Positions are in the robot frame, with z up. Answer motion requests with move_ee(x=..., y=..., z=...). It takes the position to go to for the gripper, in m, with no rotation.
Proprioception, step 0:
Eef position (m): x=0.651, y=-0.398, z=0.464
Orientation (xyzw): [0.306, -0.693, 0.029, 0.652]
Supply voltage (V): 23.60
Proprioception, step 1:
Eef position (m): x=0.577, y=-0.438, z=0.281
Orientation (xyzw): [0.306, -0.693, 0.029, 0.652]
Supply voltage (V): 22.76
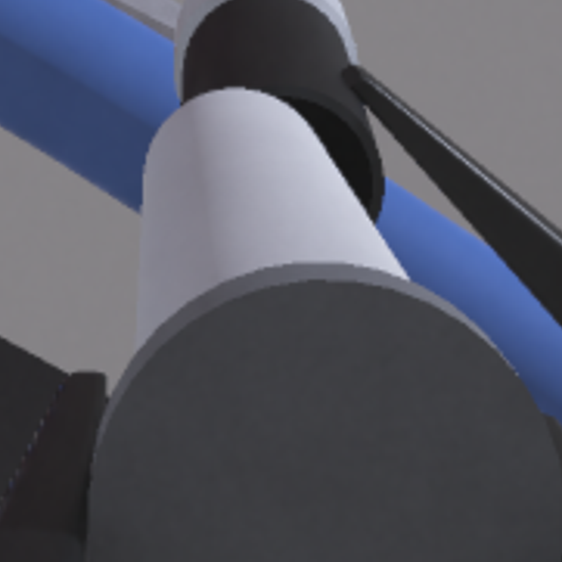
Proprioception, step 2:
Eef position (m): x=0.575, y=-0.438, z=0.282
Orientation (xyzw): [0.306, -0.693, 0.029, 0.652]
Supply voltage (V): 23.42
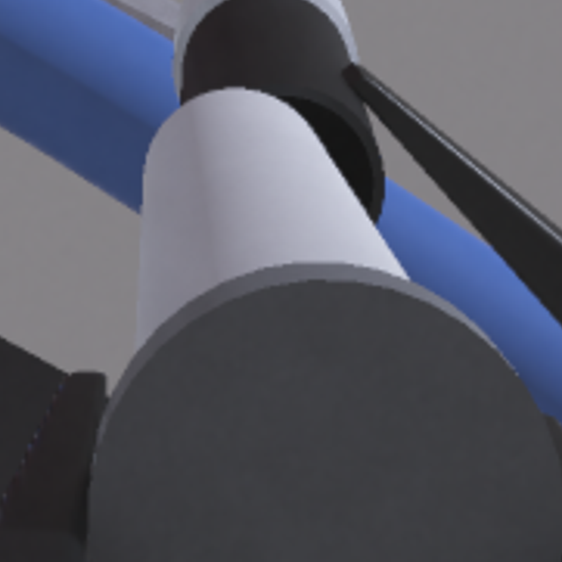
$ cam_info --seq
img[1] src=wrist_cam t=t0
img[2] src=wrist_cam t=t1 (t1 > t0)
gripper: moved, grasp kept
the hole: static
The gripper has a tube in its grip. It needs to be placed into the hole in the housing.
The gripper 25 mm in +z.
move_ee(x=0.575, y=-0.438, z=0.307)
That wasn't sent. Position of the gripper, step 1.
x=0.577, y=-0.438, z=0.281
